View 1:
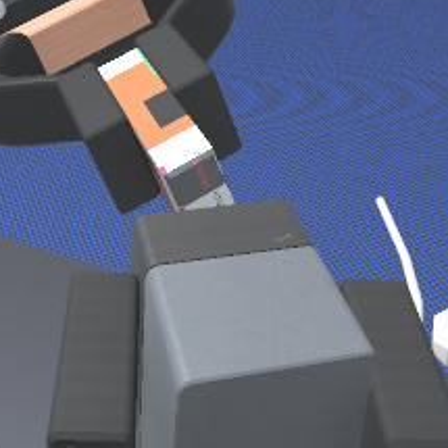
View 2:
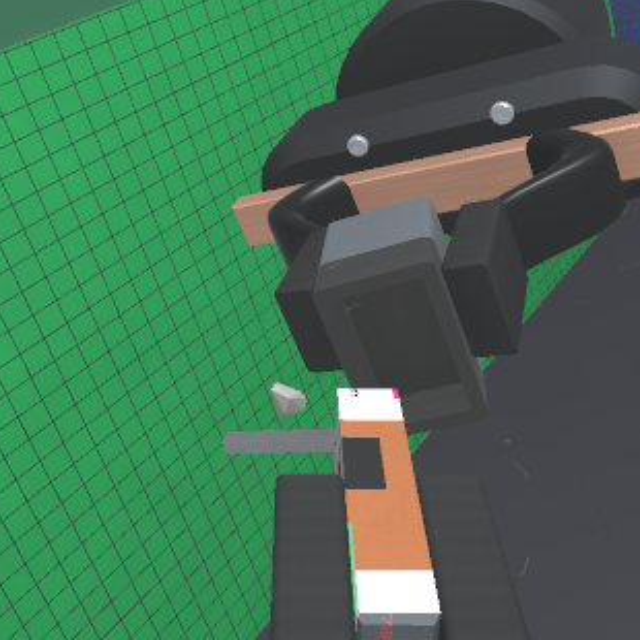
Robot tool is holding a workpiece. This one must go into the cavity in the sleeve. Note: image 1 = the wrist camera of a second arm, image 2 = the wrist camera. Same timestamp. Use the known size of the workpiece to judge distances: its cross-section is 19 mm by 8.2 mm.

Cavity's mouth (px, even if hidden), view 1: (207, 307)
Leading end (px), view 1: (209, 209)
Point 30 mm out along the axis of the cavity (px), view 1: (158, 169)
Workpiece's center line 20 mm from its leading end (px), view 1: (163, 139)
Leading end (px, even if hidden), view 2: (363, 442)
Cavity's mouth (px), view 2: (402, 356)
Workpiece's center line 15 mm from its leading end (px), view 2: (373, 525)
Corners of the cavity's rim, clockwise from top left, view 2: (330, 301), (422, 277), (471, 409), (383, 428)
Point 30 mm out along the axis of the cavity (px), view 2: (399, 501)
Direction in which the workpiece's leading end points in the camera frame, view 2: [-0.01, -0.33, 0.94]
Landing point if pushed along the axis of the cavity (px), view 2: (370, 361)
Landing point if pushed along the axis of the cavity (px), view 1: (246, 299)

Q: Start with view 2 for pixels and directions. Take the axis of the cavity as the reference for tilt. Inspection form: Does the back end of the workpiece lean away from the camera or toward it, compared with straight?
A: The back end leans 2.5° toward the camera.

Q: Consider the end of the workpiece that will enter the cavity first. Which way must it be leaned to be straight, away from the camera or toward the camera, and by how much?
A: Toward the camera, 2.5°

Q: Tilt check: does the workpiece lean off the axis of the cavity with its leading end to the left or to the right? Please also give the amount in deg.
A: Left, 7.7°

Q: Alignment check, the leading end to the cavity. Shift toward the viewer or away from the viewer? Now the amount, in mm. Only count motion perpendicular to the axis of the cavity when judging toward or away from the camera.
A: Toward, 2 mm

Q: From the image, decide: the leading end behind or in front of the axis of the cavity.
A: Behind

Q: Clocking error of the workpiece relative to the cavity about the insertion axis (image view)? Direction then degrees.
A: CW 22.2 deg

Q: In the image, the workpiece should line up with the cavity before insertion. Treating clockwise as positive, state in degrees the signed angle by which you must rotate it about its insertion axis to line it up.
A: -22.2°

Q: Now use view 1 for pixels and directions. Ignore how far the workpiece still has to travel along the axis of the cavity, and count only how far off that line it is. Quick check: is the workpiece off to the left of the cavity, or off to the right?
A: It's off to the right.
